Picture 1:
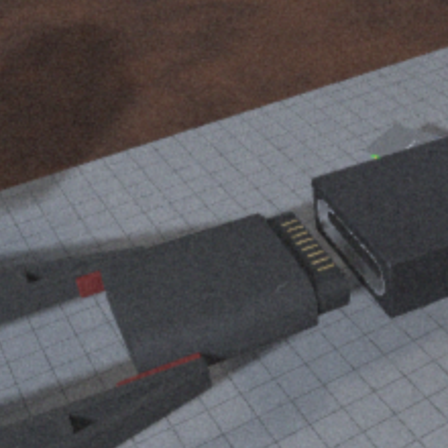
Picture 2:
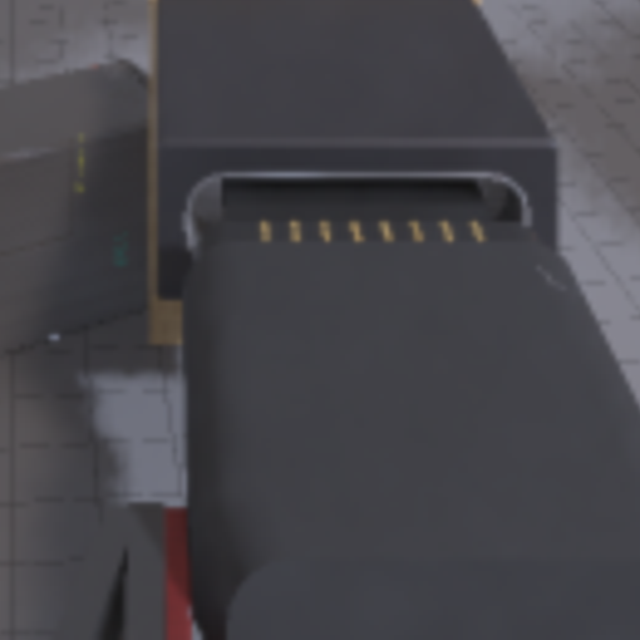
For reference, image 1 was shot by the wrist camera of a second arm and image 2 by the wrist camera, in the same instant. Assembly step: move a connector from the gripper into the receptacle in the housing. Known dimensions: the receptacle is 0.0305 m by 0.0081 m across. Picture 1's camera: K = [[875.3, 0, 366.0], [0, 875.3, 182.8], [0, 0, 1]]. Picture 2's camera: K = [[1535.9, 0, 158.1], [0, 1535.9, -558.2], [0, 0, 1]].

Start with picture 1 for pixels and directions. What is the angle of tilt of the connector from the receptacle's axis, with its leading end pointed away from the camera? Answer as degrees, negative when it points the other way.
0
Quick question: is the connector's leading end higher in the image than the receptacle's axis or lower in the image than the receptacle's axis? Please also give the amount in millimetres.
0.0 mm
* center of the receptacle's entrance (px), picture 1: [348, 245]
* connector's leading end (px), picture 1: [318, 255]
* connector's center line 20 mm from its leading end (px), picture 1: [229, 286]
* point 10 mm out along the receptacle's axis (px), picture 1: [306, 259]
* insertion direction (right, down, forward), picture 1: [0.89, -0.28, 0.37]
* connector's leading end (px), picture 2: [367, 264]
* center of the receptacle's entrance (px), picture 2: [357, 222]
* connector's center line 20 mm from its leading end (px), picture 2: [405, 409]
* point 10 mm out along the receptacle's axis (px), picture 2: [372, 282]
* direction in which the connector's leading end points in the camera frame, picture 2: [0.00, 0.00, 1.00]
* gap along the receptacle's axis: 7.1 mm
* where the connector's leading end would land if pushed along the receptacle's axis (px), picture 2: [357, 222]
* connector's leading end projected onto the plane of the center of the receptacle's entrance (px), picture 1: [348, 245]
